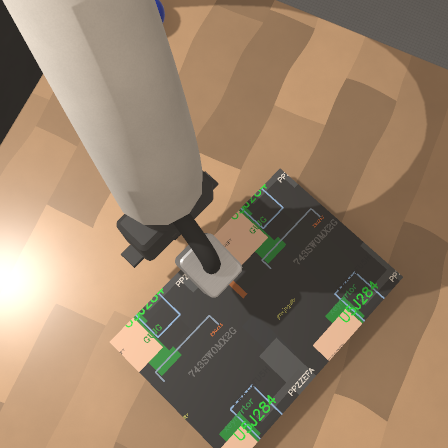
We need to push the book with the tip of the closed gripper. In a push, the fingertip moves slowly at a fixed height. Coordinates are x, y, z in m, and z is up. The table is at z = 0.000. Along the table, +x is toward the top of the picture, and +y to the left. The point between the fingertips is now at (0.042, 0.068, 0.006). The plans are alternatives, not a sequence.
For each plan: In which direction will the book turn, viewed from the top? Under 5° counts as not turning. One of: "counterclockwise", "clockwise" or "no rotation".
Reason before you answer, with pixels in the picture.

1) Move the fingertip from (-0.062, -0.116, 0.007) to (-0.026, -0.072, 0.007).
Center of mass: (257, 310)
Path: (379, 347) to (328, 307)
Looking along the push, its line passes 0.043 m right of the center of mass.
Pushing on the right turns it counterclockwise.
Answer: counterclockwise

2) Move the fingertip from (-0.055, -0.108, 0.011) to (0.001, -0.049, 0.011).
Center of mass: (257, 310)
Path: (371, 338) to (303, 276)
Looking along the push, its line passes 0.051 m right of the center of mass.
Pushing on the right turns it counterclockwise.
Answer: counterclockwise

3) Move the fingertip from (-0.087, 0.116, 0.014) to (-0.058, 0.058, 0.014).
Center of mass: (257, 310)
Path: (117, 376) to (183, 342)
Looking along the push, its line passes 0.004 m left of the center of mass.
That leaves almost no lever to turn it.
Answer: no rotation

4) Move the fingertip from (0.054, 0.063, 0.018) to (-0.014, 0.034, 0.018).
Center of mass: (257, 310)
Path: (180, 218) to (211, 291)
Looking along the push, its line passes 0.031 m right of the center of mass.
Pushing on the right turns it counterclockwise.
Answer: counterclockwise

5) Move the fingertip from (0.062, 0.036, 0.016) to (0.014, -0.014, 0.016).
Center of mass: (257, 310)
Path: (209, 211) to (264, 262)
Looking along the push, its line passes 0.036 m left of the center of mass.
Pushing on the left turns it clockwise.
Answer: clockwise
